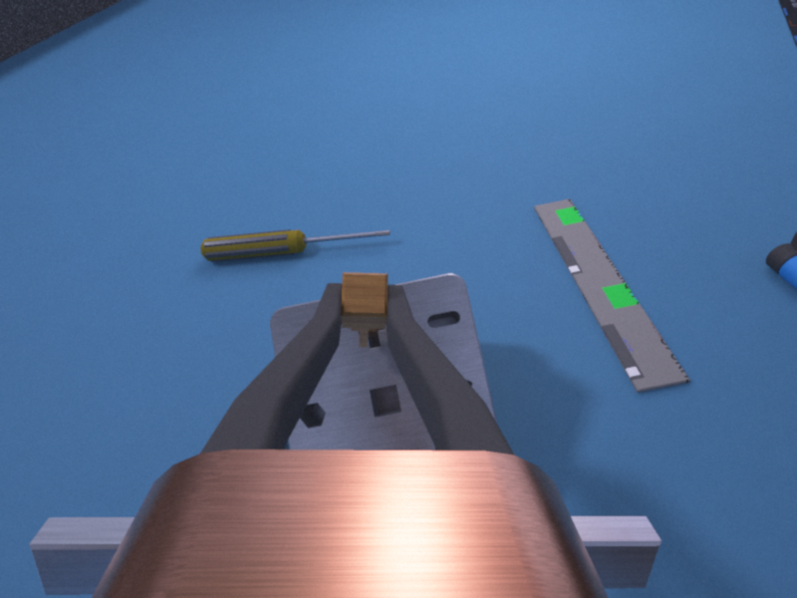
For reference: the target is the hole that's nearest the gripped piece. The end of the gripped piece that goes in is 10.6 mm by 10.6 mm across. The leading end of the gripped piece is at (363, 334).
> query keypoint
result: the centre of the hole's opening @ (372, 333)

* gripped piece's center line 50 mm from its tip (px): (364, 297)
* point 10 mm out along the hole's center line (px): (370, 331)
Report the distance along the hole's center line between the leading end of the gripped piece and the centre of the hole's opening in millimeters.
Unclear from nearly end-on: probably 0 to 24 mm. A look from the side would help.
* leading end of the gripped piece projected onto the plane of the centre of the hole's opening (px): (365, 336)
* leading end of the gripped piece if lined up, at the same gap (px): (370, 332)
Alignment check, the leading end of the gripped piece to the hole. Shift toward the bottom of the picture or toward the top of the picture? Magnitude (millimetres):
up, 1 mm
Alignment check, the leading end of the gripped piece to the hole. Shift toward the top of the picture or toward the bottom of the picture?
up
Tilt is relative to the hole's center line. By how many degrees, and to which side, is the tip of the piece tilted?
7° to the left
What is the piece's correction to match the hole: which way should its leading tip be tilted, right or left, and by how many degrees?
Right, 7 degrees
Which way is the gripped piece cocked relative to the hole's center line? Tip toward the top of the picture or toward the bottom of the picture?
down
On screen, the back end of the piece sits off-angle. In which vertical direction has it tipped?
Up
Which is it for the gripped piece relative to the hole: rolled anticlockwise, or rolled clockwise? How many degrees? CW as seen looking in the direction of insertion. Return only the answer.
clockwise, 12 degrees
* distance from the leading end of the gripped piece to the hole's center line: 3 mm
